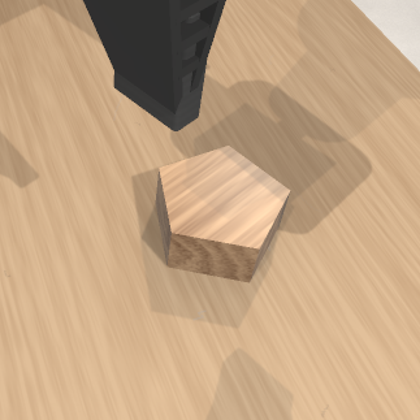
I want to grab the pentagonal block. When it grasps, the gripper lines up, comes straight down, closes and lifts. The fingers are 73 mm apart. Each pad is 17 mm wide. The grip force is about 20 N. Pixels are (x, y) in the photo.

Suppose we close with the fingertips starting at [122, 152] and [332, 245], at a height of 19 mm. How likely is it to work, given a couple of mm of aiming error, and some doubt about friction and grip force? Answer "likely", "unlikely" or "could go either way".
could go either way
